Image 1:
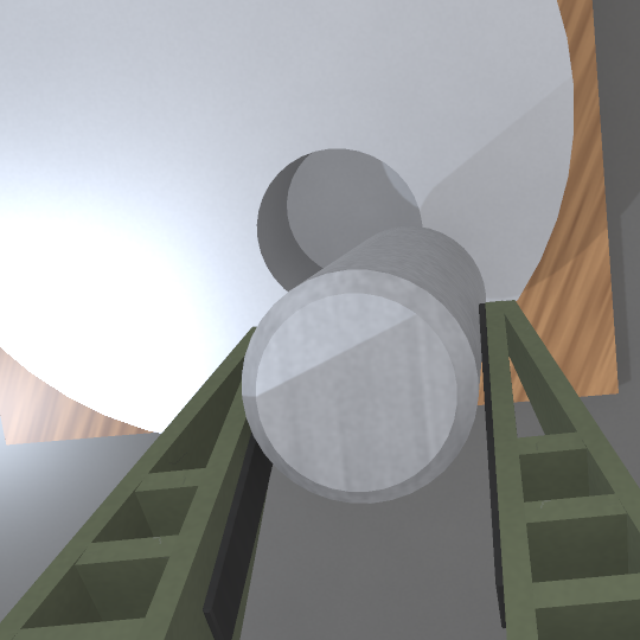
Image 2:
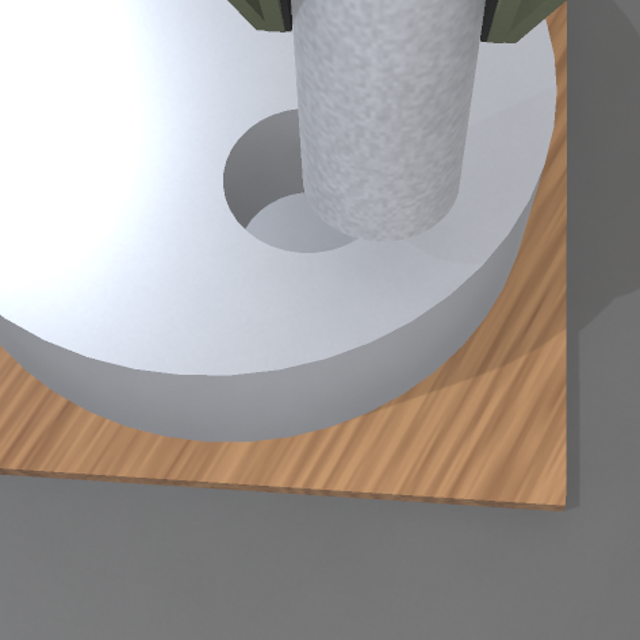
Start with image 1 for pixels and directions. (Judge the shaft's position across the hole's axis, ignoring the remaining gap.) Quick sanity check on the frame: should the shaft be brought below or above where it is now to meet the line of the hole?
Above
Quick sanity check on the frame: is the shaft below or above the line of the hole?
Below
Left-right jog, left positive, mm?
13 mm
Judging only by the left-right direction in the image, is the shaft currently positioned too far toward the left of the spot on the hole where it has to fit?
No
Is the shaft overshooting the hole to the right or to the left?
right
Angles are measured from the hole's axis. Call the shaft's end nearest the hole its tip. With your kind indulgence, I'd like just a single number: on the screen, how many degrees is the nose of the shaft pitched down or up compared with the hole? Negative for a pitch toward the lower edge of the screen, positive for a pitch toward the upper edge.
-5.9°
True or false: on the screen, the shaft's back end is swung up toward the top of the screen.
True
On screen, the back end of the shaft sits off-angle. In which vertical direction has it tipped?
Up
